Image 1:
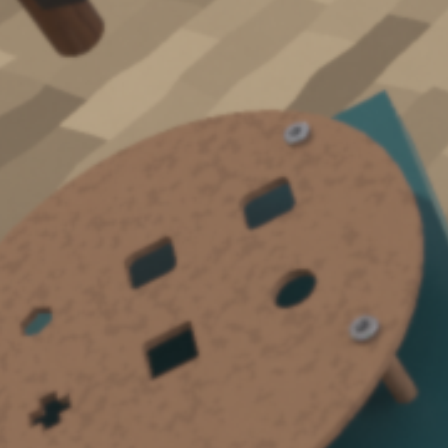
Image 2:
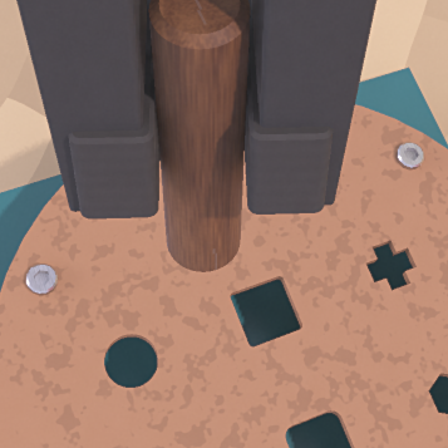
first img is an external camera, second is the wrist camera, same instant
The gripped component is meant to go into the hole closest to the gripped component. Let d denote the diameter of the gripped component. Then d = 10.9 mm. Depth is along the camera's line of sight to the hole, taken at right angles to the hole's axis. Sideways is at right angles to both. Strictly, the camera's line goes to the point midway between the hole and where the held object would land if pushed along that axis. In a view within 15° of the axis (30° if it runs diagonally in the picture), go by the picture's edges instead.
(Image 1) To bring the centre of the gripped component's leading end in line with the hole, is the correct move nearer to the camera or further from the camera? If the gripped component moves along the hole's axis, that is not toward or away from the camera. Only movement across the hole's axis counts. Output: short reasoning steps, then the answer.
Image 1: tip at (81, 38), hole at (293, 288)
Image 2: tip at (203, 242), hole at (131, 360)
Let g be the gap along the axis, d the offset away from image 1's camera, and s the offset to the right in image 1
s ≈ -6.9 mm
In image 1 it looks 62.0 mm out along the axis: 0.76 g + 0.65 d + 0.01 s = 62.0
In image 2 it looks 18.1 mm out along the axis: 0.22 g - 0.76 d - 0.61 s = 18.1
Solving: g = 78.0 mm, d = 4.3 mm
Answer: nearer

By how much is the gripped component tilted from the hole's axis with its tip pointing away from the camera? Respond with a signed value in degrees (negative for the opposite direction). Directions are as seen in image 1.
+11

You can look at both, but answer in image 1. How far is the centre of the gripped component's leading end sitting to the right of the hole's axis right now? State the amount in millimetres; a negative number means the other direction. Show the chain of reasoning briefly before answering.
Tip at (81, 38), hole at (293, 288)
Gap along the axis ≈ 77.8 mm
Pushed straight in, it lands at (260, 295)
Its miss has a component of 31.2 px to the left
Scale that way ≈ 4.5 px/mm
Offset = 31.2 / 4.5 = 6.9 mm
Answer: -6.9

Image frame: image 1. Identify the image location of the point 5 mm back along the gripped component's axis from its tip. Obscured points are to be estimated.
(69, 21)

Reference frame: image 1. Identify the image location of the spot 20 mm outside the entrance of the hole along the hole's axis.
(253, 228)

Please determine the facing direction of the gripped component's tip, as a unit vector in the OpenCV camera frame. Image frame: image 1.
[0.31, 0.45, 0.84]

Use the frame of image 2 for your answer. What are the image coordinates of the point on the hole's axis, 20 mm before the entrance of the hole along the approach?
(134, 337)

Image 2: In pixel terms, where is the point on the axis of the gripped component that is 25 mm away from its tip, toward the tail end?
(202, 149)

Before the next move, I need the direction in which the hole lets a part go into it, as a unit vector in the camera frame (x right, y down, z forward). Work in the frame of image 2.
[-0.15, 0.43, 0.89]

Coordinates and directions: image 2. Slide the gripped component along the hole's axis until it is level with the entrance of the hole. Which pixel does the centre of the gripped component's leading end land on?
(170, 360)

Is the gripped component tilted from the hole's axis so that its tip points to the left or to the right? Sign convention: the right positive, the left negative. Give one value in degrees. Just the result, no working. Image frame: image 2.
+6

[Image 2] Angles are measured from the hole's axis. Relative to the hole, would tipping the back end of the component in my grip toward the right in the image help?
Yes
